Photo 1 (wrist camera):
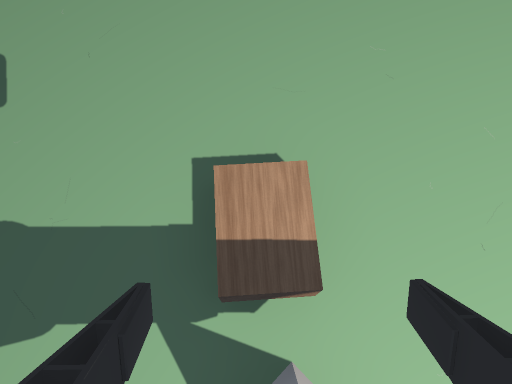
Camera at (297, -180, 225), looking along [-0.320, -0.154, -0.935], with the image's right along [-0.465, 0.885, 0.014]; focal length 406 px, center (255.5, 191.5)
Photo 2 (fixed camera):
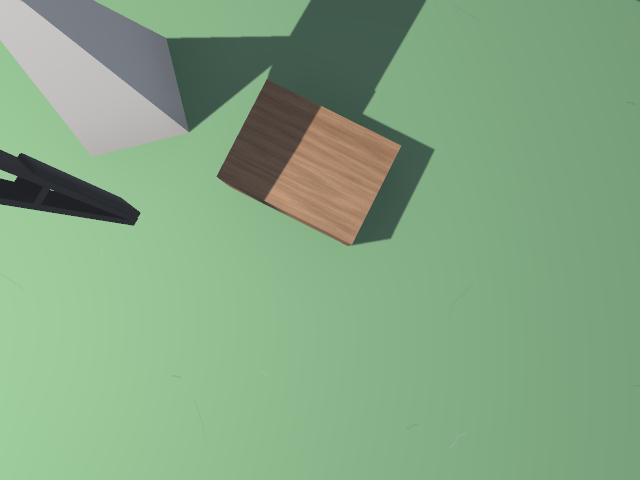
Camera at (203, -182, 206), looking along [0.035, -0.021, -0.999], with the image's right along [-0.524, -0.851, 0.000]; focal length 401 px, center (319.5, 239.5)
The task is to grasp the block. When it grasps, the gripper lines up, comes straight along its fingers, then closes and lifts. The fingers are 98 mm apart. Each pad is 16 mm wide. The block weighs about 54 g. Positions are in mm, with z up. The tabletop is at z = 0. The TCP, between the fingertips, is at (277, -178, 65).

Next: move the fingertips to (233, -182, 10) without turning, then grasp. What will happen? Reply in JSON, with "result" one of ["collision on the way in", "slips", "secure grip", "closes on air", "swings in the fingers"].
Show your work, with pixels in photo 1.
Open fingertips: (213, 233) and (392, 232)
Their height above the table: 10 mm
Way in: clear.
The fingers overlap it by 25 mm from their tips.
Width at the pads: 49 mm
Once gripped, the pads press on it head-on.
Weight: about 54 g
Center of mass: (264, 231)
The pads can hold that.
Answer: {"result": "secure grip"}

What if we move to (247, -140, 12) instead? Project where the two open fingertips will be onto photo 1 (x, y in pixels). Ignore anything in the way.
(270, 294) and (460, 291)

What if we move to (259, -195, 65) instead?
(139, 239) and (382, 237)
